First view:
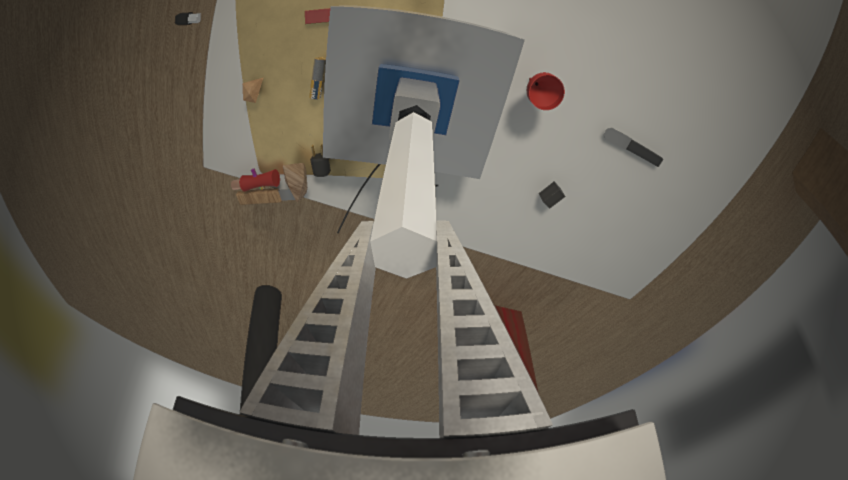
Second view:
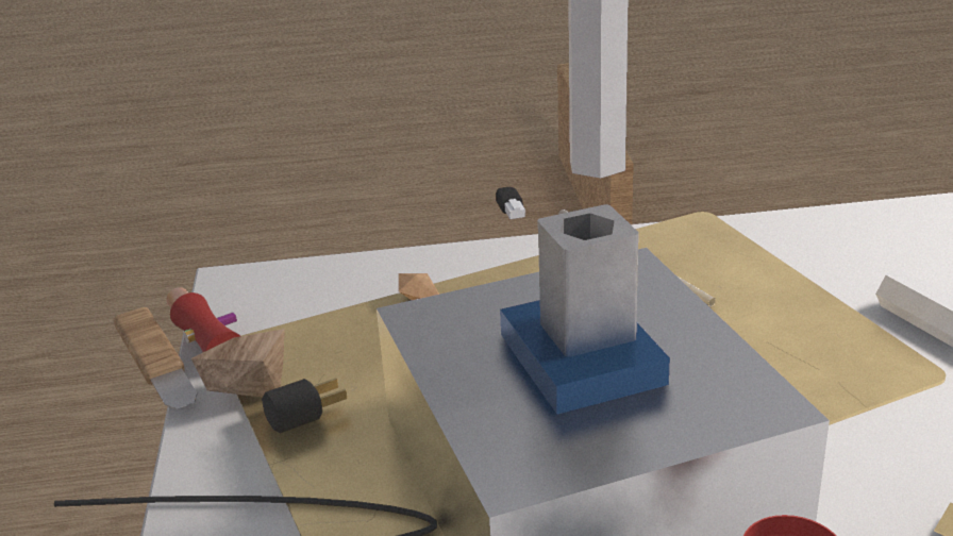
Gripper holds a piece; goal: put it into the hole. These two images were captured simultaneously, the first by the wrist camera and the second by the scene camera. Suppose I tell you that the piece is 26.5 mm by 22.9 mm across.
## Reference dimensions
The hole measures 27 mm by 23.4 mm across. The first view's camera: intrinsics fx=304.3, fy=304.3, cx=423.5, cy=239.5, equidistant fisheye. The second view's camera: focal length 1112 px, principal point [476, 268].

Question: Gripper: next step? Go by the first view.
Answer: Twist the piece 11 deg clockwise, as seen from its rear end. Move the piece 0.6 mm left and 4.7 mm farther from the camera. Then guide it straight in.
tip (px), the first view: [414, 131]
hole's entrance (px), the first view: [413, 121]
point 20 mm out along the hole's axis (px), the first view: [413, 132]
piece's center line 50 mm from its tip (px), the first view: [410, 169]
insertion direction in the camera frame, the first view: [-0.01, -0.70, 0.72]
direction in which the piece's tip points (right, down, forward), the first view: [0.01, -0.69, 0.73]
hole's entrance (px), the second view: [587, 226]
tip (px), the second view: [597, 165]
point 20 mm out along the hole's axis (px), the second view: [587, 186]
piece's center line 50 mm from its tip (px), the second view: [597, 56]
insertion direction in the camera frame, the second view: [0.05, 0.87, 0.49]
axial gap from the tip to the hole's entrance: 29.2 mm
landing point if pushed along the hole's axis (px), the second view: [597, 224]
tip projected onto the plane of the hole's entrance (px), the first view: [414, 115]
